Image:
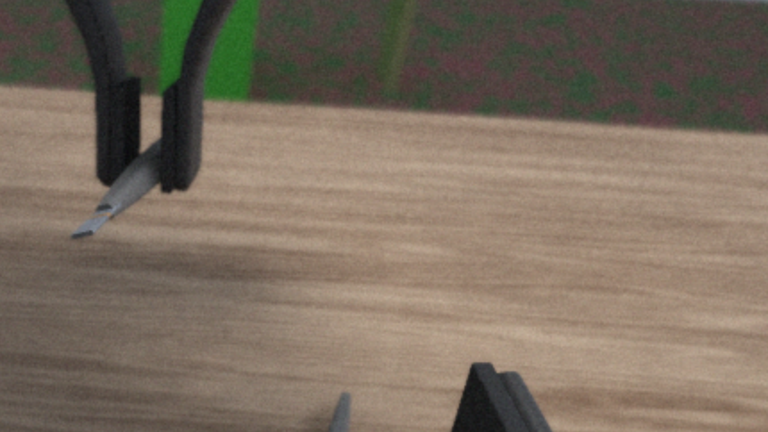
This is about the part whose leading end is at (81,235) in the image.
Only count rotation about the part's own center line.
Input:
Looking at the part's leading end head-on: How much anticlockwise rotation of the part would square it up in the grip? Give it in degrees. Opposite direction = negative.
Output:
-18
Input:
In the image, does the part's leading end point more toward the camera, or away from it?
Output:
toward
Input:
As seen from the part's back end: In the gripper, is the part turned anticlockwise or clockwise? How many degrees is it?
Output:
18° clockwise
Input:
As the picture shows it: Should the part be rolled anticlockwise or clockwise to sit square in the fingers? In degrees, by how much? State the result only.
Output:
18° clockwise
